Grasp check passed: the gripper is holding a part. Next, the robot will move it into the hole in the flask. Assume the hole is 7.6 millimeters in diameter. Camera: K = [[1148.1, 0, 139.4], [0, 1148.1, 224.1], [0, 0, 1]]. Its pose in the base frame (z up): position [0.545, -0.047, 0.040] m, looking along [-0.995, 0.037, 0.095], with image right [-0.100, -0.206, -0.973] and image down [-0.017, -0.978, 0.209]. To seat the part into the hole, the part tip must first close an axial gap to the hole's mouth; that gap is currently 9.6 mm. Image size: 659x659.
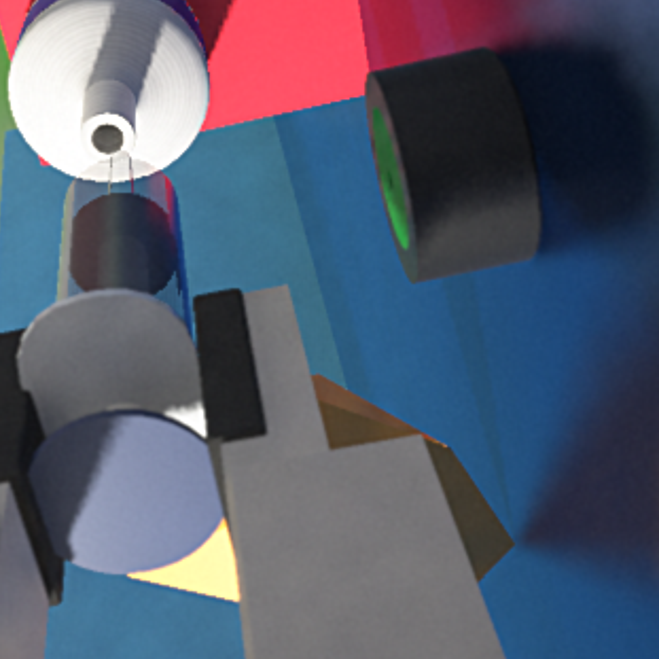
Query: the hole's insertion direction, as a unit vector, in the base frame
[-0.88, 0.47, 0.00]

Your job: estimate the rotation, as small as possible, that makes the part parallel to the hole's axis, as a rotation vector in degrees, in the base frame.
[0, 0, 2]

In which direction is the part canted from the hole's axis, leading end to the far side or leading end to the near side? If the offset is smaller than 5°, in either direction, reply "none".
none

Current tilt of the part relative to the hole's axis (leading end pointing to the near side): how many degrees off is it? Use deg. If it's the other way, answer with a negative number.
1

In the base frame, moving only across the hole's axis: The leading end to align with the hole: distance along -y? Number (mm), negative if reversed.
-1.3

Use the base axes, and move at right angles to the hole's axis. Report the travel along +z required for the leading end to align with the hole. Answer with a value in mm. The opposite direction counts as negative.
2.8

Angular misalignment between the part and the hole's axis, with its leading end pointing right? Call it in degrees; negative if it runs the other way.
-1
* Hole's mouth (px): [107, 139]
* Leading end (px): [120, 159]
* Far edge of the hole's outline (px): [107, 154]
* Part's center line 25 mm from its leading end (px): [121, 211]
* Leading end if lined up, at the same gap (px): [106, 155]
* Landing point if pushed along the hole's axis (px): [120, 142]
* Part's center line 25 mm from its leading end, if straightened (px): [119, 208]
